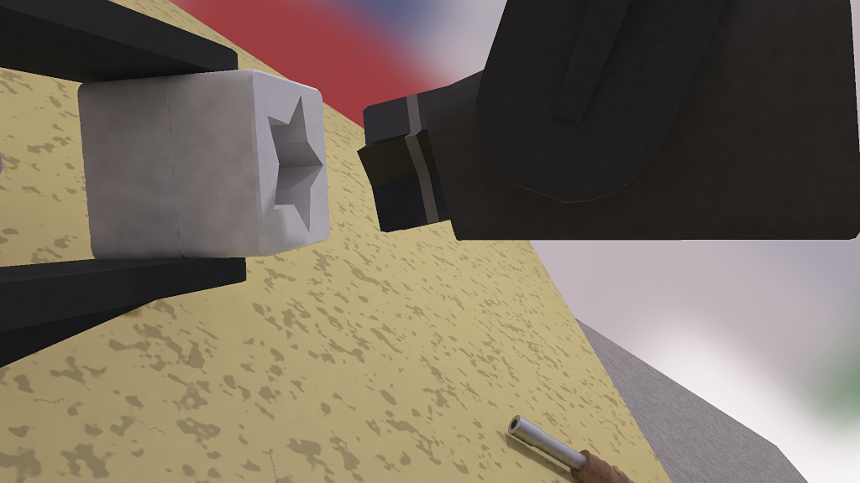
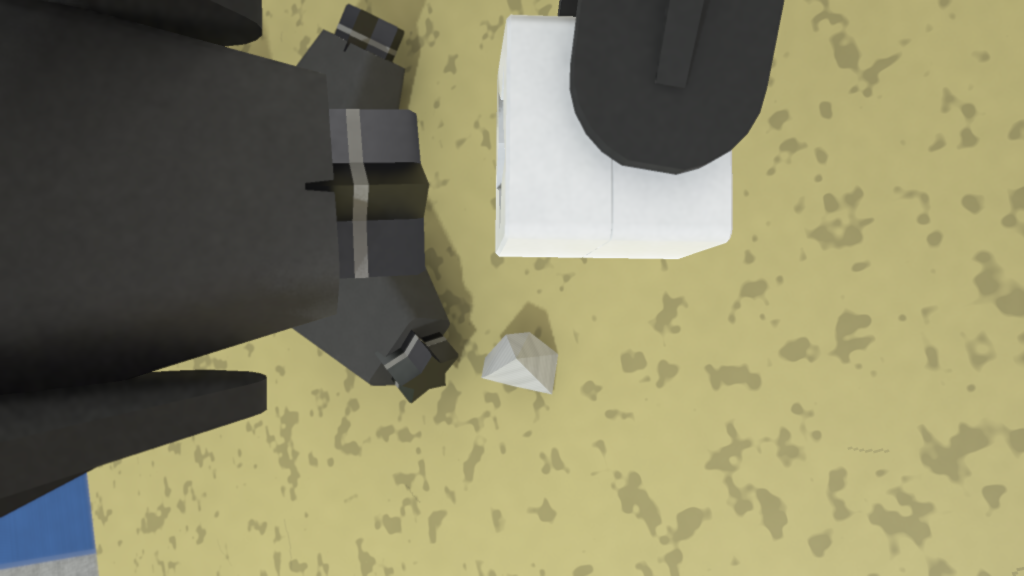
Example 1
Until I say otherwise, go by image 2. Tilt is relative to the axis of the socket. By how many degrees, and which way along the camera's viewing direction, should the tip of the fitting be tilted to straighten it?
11° toward the camera
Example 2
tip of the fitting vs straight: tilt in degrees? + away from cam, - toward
+11°
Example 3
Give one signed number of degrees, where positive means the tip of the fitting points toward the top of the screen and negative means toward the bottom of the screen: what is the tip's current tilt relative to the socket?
2
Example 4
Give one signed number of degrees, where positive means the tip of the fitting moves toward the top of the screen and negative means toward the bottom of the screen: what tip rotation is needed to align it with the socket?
-2
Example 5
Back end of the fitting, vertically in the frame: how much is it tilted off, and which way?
2°, down
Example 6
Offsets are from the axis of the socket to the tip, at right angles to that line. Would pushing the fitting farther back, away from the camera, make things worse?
Yes
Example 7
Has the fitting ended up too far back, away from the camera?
Yes
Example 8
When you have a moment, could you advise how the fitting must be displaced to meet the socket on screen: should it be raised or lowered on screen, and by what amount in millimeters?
Raised, 5.8 mm
